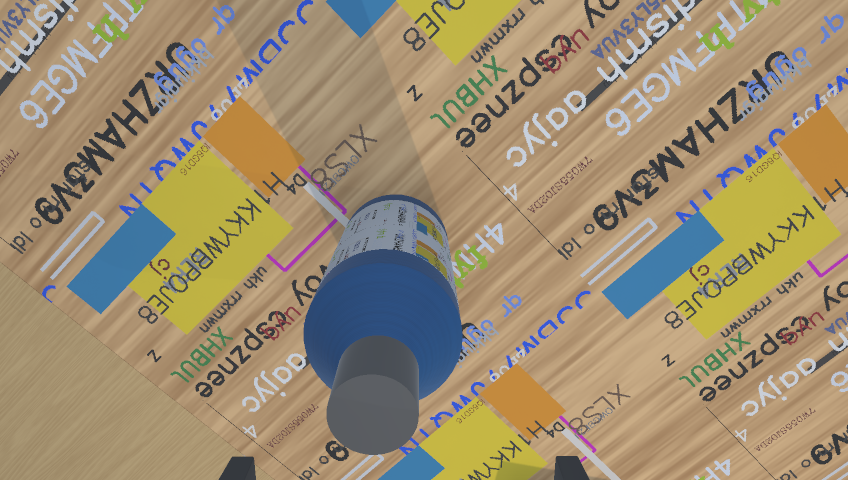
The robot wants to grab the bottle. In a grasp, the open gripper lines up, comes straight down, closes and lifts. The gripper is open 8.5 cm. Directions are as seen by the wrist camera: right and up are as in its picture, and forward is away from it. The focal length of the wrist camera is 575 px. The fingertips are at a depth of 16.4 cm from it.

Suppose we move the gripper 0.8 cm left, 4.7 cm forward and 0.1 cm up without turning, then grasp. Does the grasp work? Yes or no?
No

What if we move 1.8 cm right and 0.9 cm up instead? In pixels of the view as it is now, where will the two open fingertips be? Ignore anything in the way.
[320, 447] and [618, 447]

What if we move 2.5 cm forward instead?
[278, 448] and [536, 447]

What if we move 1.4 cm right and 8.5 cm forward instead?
[345, 397] and [541, 397]

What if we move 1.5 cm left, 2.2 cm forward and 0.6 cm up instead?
[230, 431] and [493, 430]

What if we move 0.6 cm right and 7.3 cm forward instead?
[321, 405] and [527, 405]
